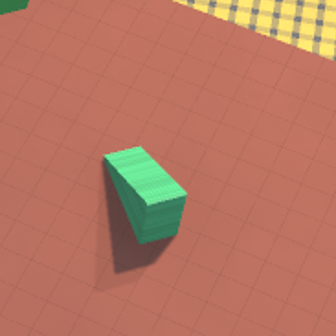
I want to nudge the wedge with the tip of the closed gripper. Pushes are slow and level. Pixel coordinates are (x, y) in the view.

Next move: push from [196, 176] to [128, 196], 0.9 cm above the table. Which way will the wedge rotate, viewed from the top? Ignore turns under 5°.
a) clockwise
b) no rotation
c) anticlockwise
c
